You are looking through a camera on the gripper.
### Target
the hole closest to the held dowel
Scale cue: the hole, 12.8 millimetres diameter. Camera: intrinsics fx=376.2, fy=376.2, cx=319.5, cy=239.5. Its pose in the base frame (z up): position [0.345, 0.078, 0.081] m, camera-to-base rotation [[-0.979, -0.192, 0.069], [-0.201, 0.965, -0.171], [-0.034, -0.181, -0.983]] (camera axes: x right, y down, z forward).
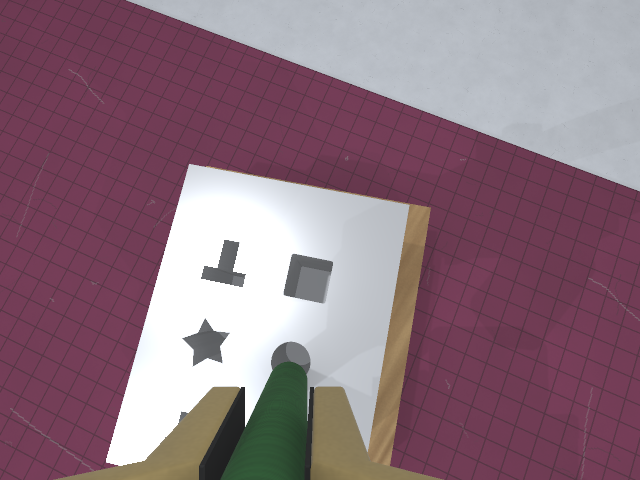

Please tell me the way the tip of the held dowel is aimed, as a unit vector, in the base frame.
[0.07, -0.02, -1.00]

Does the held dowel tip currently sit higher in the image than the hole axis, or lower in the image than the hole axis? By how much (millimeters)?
lower, 5.7 mm

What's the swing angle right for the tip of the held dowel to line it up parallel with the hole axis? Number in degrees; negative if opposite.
4

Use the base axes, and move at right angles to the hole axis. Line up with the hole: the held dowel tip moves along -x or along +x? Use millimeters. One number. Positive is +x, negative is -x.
0.7

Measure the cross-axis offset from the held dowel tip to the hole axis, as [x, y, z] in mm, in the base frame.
[0.7, -5.7, 0.0]

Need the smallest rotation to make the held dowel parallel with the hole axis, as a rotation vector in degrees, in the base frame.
[1, 4, 0]

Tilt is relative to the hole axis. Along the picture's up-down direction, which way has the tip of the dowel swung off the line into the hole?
Upward

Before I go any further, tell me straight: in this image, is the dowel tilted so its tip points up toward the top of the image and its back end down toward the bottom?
Yes

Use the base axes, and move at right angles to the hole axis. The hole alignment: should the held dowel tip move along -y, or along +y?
-y
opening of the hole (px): [290, 362]
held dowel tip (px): [288, 381]
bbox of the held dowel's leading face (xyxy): [269, 361, 307, 401]
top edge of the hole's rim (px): [291, 341]
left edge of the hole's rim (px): [271, 362]
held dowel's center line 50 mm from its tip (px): [274, 442]
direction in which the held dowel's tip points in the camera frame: [-0.03, 0.15, 0.99]

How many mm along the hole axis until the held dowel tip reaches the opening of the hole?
Can't tell exactly from nearly end-on: probably 0 to 5 mm. A side view would settle it.
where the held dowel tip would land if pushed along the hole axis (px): [288, 380]
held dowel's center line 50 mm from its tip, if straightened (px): [256, 432]
